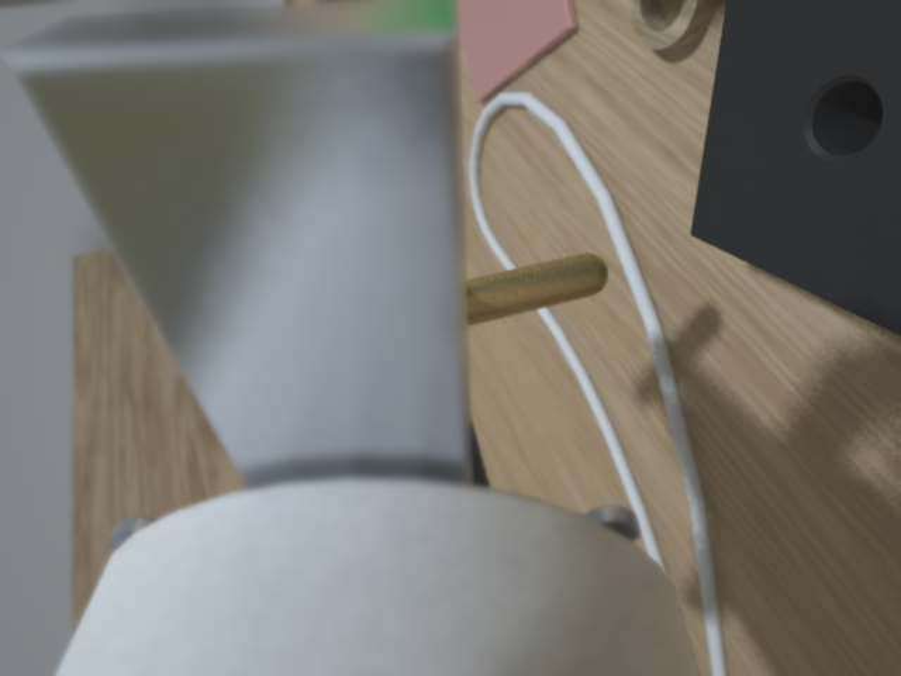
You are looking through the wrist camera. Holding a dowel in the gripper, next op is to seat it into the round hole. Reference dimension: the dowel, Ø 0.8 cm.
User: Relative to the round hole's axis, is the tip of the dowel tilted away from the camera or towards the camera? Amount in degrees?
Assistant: towards, 4°
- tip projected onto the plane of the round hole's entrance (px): (683, 246)
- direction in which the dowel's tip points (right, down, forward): [0.95, -0.24, 0.19]
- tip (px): (605, 270)
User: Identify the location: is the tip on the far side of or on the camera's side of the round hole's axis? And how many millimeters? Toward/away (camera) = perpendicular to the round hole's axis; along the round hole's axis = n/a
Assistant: far side, 34 mm
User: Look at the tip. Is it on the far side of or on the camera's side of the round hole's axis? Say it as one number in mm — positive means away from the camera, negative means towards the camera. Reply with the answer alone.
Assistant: 34
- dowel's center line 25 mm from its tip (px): (476, 300)
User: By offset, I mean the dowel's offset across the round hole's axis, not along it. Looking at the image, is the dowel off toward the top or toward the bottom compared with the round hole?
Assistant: It's off toward the bottom of the image.
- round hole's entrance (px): (841, 120)
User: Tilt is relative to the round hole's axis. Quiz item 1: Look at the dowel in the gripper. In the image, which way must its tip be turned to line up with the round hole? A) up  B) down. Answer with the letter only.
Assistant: A
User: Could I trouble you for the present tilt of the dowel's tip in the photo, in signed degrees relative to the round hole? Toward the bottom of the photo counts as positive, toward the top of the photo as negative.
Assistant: +3°
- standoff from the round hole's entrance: 18 mm
